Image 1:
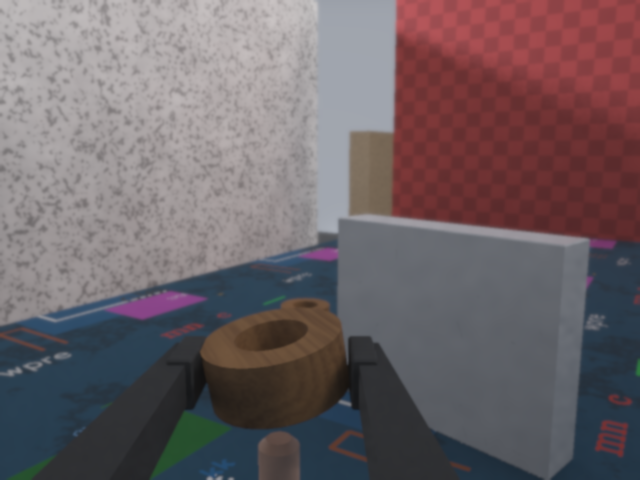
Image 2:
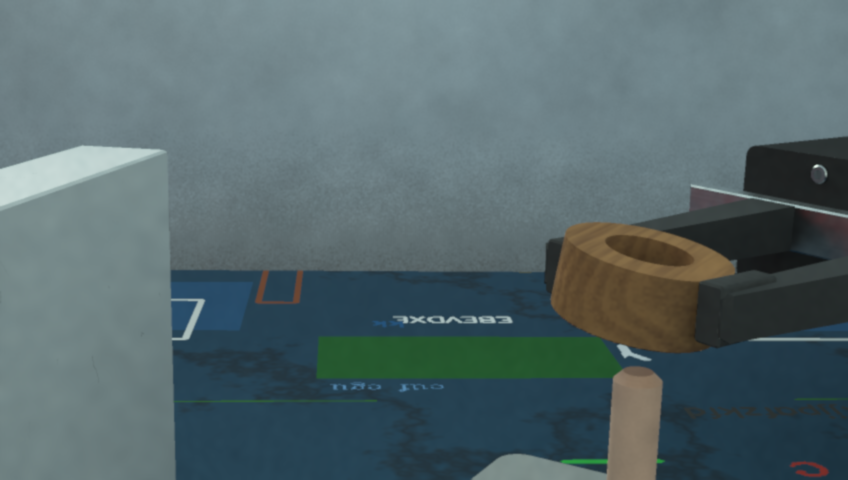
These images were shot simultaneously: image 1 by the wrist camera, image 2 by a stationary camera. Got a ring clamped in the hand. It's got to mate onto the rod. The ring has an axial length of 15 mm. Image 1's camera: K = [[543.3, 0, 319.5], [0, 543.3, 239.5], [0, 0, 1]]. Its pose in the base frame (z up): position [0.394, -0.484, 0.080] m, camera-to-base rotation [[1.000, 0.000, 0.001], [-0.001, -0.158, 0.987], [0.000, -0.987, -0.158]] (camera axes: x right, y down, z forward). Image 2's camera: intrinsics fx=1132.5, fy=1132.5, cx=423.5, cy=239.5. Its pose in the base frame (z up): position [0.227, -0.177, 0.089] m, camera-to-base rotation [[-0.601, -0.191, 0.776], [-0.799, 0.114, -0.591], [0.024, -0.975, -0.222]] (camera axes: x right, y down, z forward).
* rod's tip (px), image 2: (638, 371)
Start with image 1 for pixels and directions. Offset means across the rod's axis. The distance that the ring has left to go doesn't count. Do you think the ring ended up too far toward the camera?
No
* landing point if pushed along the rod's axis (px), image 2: (629, 372)
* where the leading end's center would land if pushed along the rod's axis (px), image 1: (282, 433)
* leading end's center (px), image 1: (281, 389)
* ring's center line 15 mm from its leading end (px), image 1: (271, 336)
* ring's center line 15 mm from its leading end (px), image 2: (648, 252)
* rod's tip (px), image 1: (278, 438)
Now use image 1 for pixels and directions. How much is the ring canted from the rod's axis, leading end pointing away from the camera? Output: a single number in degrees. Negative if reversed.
3
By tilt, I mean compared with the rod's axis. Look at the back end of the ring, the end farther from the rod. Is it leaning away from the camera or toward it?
Toward it
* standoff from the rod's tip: 12.1 mm
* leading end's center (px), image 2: (632, 318)
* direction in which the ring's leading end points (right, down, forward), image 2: [-0.17, 0.94, 0.29]
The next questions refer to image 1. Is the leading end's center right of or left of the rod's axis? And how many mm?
right, 0.9 mm
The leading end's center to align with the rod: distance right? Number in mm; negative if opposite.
-0.9
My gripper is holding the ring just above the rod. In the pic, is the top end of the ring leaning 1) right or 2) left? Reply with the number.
2
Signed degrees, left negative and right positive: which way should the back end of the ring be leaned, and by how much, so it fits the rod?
+9°
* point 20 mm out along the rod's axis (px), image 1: (277, 363)
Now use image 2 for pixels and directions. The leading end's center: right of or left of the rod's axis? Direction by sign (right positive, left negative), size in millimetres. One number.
-2.0
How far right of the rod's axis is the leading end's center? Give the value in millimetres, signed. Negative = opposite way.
-2.0
